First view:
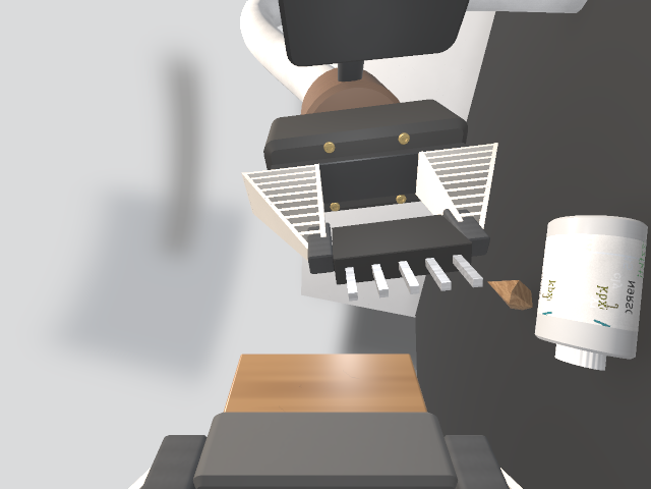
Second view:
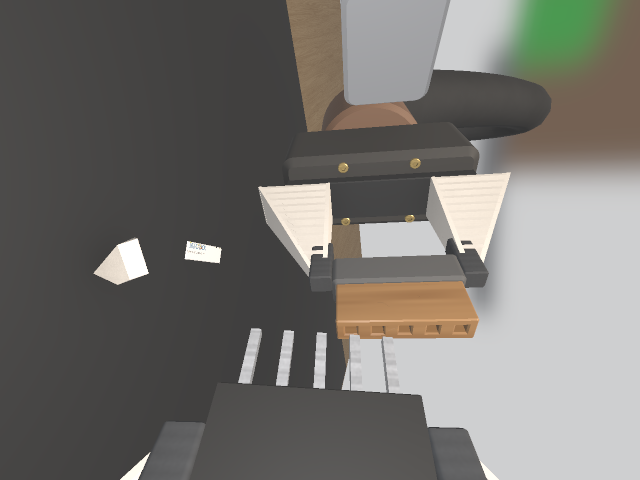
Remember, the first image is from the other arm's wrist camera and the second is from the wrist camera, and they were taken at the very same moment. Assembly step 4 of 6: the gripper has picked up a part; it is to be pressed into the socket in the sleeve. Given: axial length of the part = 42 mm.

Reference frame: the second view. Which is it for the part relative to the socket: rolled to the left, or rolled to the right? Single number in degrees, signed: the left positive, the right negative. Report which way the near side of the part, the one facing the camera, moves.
-8

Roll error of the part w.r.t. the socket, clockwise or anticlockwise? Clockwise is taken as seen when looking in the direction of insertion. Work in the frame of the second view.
clockwise

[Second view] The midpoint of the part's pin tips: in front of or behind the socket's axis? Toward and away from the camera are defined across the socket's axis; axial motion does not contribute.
in front

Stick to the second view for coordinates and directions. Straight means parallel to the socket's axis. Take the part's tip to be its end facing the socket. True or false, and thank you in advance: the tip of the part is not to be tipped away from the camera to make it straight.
False

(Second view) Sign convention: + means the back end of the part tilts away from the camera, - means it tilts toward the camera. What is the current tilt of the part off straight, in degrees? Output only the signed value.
+5

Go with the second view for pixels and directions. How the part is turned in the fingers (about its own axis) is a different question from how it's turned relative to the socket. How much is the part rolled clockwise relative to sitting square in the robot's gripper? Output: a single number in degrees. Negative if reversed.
+1

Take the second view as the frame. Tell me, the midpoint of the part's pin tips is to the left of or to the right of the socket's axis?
left
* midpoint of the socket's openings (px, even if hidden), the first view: [325, 365]
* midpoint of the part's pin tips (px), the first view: [414, 289]
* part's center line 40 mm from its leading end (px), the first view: [387, 234]
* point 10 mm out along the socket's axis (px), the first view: [325, 335]
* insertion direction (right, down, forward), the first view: [0.00, 0.47, -0.88]
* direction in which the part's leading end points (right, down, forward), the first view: [0.00, 0.39, -0.92]
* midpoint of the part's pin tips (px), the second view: [321, 335]
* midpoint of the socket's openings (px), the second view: [405, 330]
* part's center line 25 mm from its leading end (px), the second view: [315, 456]
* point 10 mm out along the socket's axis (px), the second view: [411, 361]
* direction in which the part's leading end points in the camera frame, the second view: [0.05, -0.67, 0.74]
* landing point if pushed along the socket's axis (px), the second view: [323, 299]
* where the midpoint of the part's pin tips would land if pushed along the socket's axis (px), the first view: [427, 321]
